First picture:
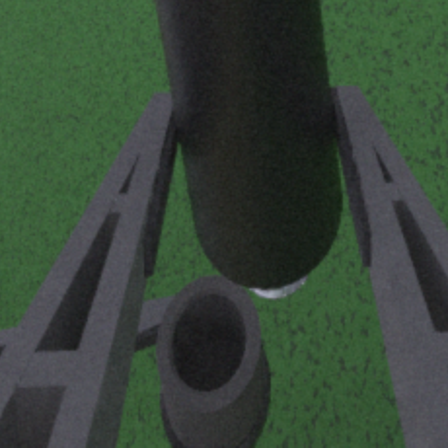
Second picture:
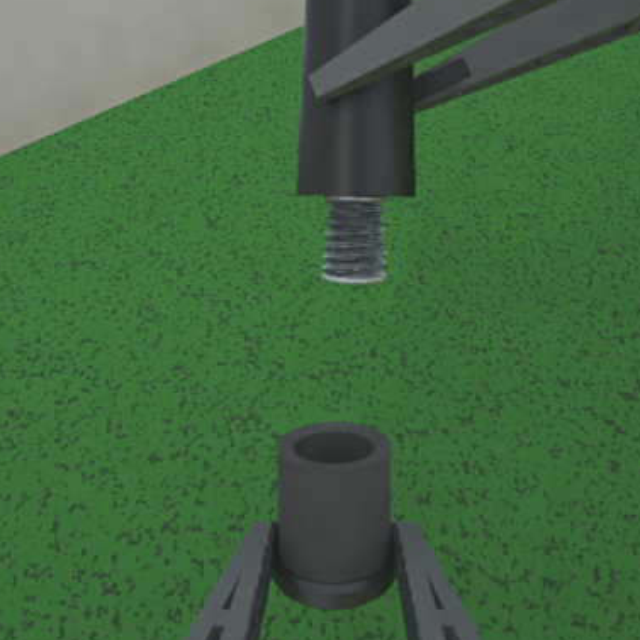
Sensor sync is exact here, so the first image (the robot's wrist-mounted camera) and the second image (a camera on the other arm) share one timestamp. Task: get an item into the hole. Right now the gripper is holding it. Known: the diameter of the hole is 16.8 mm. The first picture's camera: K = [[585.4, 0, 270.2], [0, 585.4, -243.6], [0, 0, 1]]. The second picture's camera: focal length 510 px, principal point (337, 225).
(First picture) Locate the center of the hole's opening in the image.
(208, 338)
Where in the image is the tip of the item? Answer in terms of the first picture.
(275, 252)
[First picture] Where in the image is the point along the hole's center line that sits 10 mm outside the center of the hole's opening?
(205, 314)
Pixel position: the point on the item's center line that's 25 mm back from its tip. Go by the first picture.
(265, 180)
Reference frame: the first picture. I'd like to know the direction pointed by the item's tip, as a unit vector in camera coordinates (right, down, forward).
[0.08, 0.90, 0.43]
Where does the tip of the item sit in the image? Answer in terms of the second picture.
(354, 278)
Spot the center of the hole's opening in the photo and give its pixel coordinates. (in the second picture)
(334, 443)
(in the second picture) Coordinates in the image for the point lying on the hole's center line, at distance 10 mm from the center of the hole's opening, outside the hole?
(334, 395)
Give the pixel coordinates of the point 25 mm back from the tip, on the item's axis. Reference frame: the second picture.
(355, 173)
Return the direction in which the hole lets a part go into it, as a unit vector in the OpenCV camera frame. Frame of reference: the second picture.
[0.00, 1.00, -0.01]
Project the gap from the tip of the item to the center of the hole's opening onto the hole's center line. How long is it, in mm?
33 mm
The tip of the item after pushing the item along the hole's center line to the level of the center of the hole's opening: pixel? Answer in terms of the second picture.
(354, 416)
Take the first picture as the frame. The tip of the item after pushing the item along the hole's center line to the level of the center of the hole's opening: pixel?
(279, 335)
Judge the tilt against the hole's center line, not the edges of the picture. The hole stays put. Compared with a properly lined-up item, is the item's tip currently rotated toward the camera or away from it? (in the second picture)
The tip is rotated 3.3° away from the camera.
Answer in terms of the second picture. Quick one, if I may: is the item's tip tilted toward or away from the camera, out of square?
Away
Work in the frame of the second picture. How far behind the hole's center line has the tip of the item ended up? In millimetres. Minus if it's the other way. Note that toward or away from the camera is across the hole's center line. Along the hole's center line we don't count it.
15
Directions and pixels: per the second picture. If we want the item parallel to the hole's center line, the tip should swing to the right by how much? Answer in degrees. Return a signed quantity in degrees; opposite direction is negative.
0.9
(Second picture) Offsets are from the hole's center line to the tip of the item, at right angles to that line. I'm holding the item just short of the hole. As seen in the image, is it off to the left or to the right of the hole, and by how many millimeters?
To the right, 4 mm
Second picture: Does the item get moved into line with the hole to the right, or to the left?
left
